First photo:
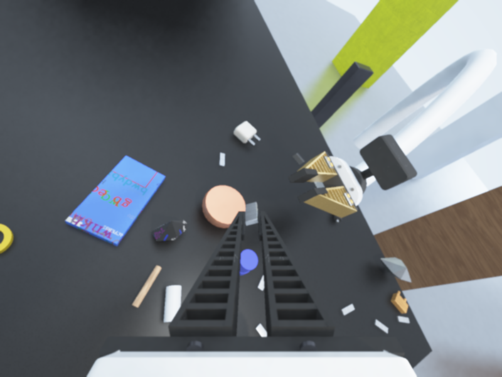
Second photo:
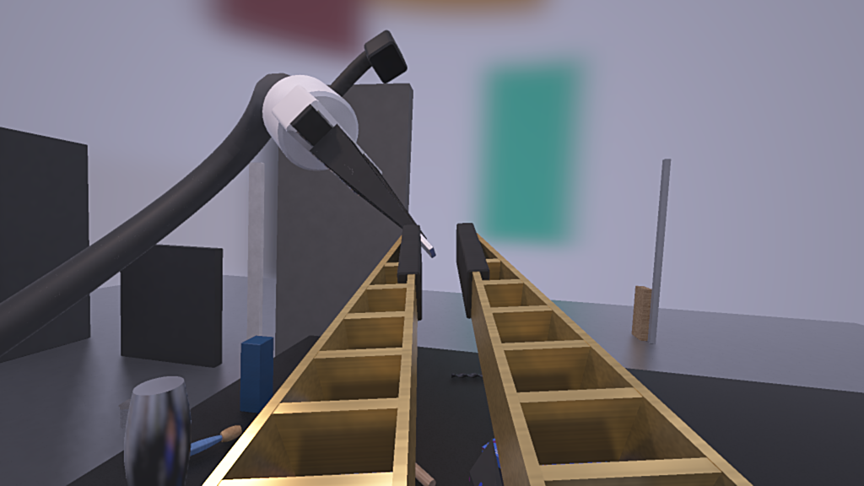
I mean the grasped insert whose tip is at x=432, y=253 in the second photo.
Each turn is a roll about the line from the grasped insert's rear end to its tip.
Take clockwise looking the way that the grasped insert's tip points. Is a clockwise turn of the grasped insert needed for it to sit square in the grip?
yes
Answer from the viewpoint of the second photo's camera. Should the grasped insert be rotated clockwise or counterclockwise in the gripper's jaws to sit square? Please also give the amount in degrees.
15 degrees counterclockwise
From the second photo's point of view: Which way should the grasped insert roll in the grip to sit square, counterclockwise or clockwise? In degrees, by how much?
15 degrees counterclockwise
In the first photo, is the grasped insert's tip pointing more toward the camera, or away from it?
away
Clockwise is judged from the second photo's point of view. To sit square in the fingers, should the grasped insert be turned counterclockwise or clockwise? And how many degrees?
15 degrees counterclockwise
